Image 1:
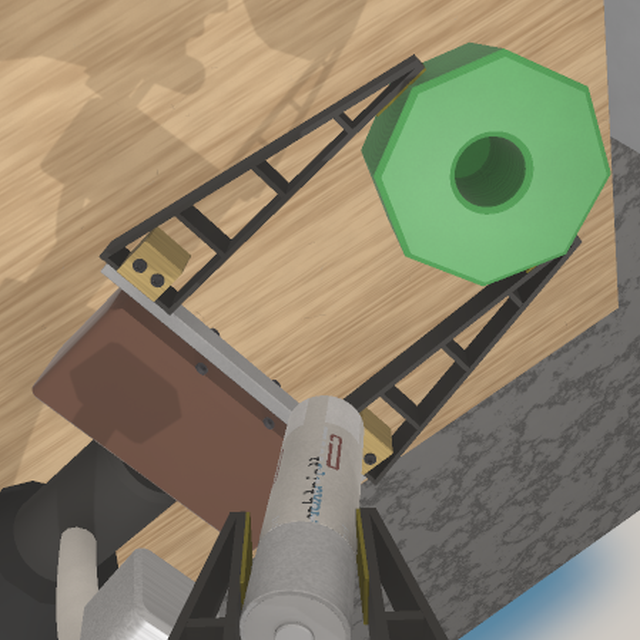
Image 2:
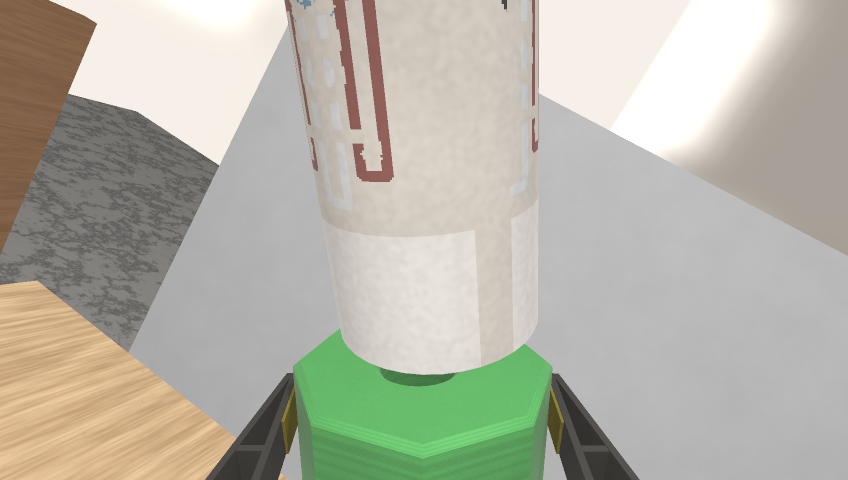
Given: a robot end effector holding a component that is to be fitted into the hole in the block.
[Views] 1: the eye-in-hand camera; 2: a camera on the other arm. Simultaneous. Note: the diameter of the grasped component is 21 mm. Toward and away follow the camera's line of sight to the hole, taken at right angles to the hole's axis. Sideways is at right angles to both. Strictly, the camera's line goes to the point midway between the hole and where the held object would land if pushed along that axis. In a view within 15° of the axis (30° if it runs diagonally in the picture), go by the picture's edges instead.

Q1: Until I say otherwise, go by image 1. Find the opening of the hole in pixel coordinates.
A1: [491, 173]
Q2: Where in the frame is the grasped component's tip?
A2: [325, 428]
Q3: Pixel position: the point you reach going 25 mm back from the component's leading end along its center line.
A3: [317, 484]
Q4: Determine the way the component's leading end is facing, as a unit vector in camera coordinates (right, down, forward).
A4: [0.09, -0.38, 0.92]
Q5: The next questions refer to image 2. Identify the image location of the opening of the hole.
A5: [418, 360]
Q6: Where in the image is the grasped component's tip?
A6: [438, 316]
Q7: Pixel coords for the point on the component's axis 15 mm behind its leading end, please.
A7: [427, 182]
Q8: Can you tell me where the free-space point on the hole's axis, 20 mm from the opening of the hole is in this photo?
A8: [418, 296]
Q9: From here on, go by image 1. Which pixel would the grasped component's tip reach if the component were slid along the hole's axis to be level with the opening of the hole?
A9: [319, 345]
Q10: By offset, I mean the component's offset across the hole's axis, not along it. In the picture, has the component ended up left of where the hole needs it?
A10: Yes
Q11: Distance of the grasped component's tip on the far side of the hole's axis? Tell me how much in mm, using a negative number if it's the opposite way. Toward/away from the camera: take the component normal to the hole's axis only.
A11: 31.2
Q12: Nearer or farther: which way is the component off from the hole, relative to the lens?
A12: Farther
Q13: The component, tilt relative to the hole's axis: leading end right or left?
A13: Right
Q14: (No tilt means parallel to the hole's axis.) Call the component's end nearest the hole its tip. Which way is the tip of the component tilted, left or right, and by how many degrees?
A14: Right, 7 degrees
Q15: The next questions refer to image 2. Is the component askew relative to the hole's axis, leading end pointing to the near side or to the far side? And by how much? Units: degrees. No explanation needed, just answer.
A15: 5° to the far side
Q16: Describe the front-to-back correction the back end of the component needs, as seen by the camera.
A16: Leaning away from the camera
